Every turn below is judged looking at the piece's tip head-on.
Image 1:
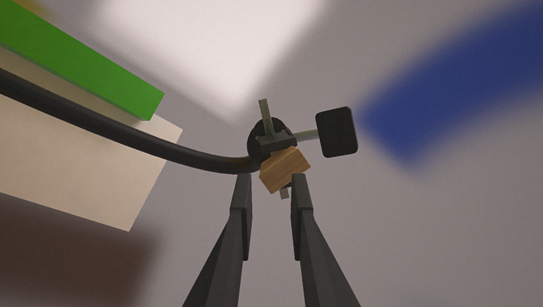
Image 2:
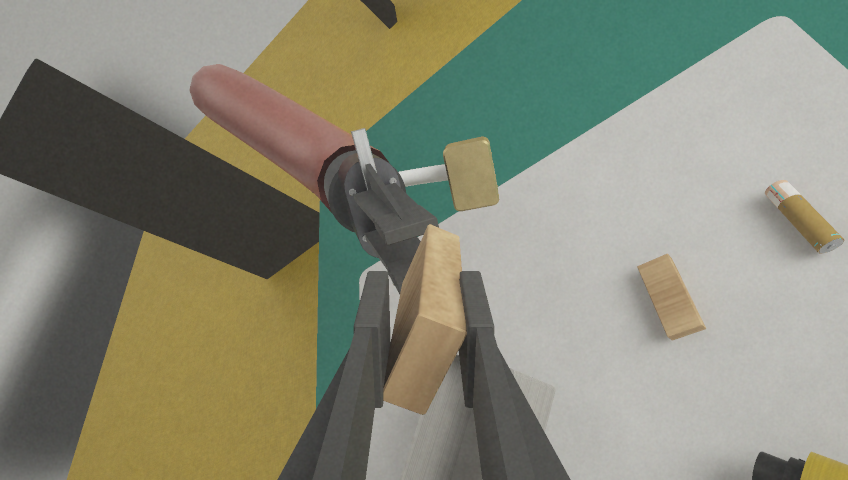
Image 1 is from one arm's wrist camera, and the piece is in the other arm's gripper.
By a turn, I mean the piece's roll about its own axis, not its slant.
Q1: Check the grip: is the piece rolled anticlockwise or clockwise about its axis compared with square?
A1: Anticlockwise
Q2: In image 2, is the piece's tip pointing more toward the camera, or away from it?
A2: Away
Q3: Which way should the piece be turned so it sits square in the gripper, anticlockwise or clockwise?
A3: Clockwise
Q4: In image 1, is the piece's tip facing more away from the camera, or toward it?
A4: Toward
